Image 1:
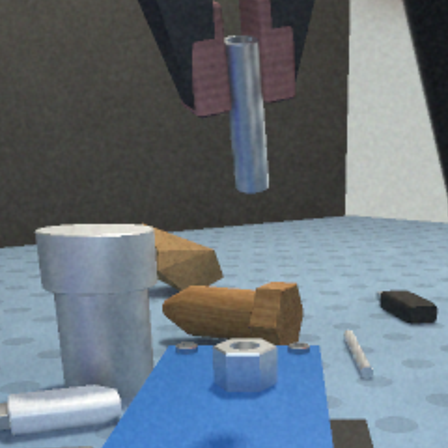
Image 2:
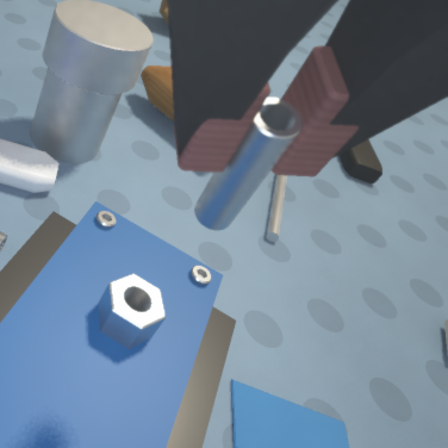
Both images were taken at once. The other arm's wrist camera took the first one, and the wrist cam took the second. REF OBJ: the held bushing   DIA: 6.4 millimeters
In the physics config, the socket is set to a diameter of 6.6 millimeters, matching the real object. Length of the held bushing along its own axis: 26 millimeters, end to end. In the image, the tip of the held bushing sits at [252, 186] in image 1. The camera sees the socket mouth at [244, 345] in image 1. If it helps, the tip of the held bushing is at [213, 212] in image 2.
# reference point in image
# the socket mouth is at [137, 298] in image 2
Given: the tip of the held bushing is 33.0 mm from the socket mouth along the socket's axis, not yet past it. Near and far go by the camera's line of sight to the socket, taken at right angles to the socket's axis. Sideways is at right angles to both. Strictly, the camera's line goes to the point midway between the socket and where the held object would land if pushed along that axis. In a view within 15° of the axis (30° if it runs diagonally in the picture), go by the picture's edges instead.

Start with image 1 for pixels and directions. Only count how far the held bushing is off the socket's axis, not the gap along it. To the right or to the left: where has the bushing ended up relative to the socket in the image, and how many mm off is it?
To the right, 2.3 mm

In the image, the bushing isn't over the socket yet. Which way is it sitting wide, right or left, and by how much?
Right, 2.3 mm
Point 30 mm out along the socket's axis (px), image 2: [198, 202]

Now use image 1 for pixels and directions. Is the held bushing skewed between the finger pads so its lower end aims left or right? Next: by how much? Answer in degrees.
0.0 deg
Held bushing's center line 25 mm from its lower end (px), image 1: [239, 43]
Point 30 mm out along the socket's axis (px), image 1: [240, 200]

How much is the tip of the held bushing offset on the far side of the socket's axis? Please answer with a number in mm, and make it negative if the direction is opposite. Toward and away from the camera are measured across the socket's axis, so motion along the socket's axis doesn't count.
-4.8

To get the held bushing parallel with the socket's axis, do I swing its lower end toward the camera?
Yes
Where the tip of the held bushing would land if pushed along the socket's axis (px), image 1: [256, 351]

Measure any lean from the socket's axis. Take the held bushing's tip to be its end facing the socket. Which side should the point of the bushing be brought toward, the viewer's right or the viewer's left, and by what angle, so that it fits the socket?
The viewer's left, 3.9°
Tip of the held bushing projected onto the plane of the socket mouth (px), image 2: [141, 321]

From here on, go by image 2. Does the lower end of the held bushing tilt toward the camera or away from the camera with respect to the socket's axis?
Away

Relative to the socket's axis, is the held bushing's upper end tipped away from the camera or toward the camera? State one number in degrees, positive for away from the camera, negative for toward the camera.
-21.4

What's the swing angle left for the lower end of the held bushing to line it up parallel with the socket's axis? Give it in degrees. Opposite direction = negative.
+0.7
